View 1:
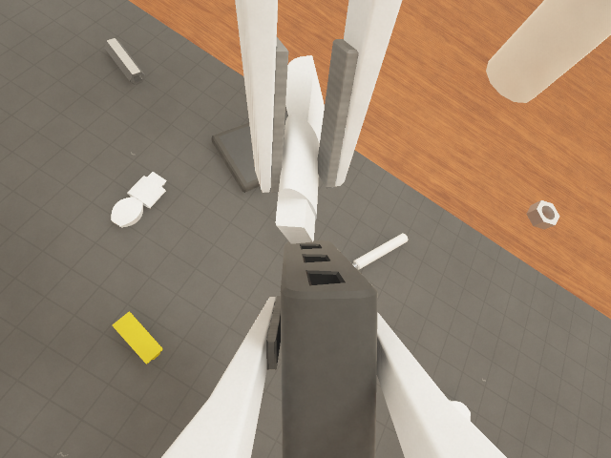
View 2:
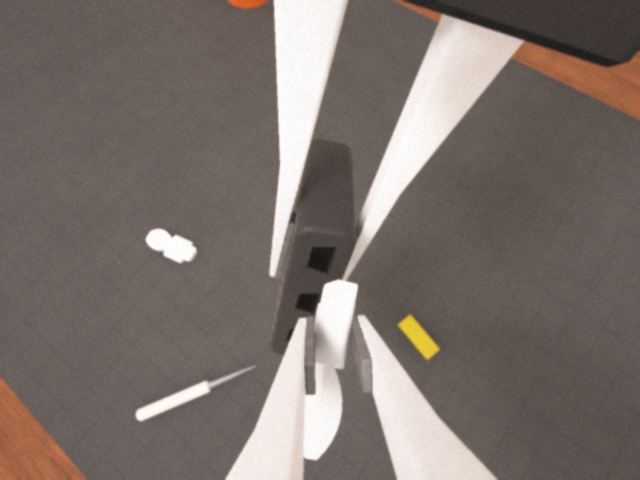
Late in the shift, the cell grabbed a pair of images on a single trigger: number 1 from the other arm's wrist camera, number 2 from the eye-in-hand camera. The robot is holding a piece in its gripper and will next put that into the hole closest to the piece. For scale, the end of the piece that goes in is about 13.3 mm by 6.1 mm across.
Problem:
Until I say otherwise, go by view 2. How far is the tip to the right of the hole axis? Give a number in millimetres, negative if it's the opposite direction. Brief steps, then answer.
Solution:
Tip at (339, 284), hole at (320, 260)
Gap along the axis ≈ 10.0 mm
Pushed straight in, it lands at (339, 261)
Its miss has a component of 19.2 px right
Scale that way ≈ 2.9 px/mm
Offset = 19.2 / 2.9 = 6.6 mm
Answer: 6.6
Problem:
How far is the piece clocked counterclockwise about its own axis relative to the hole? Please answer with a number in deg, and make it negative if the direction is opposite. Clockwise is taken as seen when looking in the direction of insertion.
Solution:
-16
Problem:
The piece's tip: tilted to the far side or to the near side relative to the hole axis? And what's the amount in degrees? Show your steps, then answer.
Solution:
If it were straight, the piece would be seen about 52° from end-on
It's seen about 75° from end-on
Its tail end leans 75 - 52 = 23° to the far side, so its tip points to the near side
Answer: 23° to the near side
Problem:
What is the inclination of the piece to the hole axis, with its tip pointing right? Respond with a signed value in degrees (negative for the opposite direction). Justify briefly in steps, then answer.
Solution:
Tip at (339, 284)
30 mm back along its center line: (320, 381)
If it were straight, that would be at (338, 373)
The difference has a component of 18.0 px left
At about 3.54 px/mm, that's 18.0 / 3.54 = 5.1 mm
Its tail end leans asin(5.1 / 30) = 10° that way, so its tip points right
Answer: 10
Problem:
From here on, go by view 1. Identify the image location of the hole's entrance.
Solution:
(324, 276)
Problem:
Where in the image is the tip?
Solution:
(296, 235)
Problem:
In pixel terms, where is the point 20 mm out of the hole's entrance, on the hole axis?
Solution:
(324, 191)
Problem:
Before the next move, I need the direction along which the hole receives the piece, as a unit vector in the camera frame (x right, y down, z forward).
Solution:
[0.00, 1.00, 0.09]
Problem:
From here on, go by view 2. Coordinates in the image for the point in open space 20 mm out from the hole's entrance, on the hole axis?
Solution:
(317, 308)
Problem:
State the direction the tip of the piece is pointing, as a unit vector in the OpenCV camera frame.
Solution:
[0.21, -0.91, 0.35]
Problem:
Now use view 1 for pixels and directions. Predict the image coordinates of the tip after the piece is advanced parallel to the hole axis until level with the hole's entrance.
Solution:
(296, 278)
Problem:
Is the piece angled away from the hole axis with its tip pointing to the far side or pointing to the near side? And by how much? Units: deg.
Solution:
26° to the near side
